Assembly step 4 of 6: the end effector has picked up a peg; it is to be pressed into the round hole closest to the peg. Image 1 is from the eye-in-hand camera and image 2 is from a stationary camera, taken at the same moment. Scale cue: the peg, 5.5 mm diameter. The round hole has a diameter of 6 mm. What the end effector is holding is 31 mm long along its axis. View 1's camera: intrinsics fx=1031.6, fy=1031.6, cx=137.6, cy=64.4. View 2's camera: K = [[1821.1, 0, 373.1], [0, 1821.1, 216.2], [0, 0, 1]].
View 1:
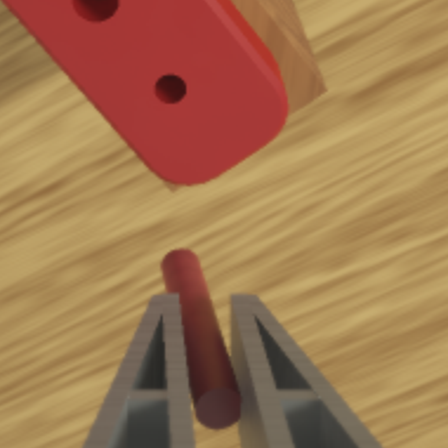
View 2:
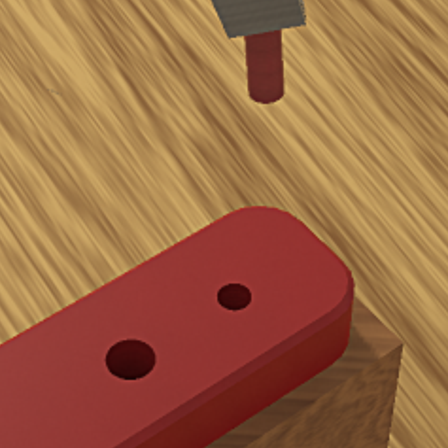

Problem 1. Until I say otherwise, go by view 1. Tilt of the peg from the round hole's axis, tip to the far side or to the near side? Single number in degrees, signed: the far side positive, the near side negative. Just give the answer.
4.3
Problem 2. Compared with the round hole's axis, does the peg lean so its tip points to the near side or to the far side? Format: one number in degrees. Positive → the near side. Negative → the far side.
-4.3
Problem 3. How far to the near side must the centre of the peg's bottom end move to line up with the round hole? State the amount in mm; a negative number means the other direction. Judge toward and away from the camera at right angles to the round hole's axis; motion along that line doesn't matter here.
3.8
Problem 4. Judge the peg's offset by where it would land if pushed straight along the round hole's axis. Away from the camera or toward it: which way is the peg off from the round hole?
away
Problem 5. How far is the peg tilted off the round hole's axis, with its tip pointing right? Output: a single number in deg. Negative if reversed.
-6.3
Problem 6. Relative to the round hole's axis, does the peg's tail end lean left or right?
right
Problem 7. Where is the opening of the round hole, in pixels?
(170, 89)
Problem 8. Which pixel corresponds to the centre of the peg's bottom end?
(180, 265)
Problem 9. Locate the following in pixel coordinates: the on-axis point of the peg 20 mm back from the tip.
(203, 350)
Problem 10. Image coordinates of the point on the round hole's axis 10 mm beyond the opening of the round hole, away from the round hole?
(171, 113)
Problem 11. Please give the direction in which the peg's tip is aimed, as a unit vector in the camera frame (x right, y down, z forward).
[-0.10, -0.32, 0.94]
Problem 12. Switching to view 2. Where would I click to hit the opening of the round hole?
(234, 296)
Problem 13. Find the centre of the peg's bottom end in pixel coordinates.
(266, 92)
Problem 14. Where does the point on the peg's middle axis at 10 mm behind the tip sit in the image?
(263, 39)
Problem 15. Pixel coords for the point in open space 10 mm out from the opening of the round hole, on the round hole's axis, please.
(235, 259)
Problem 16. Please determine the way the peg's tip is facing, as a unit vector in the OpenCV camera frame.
[0.01, 0.73, 0.69]
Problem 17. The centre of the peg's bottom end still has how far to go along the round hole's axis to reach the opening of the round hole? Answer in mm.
49.6 mm
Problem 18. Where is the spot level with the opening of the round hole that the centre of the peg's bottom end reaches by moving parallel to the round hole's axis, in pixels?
(256, 296)
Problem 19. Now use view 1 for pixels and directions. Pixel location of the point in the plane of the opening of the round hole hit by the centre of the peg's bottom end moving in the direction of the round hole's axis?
(171, 108)
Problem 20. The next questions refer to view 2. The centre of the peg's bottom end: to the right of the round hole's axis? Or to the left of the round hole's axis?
right
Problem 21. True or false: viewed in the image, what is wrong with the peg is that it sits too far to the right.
True
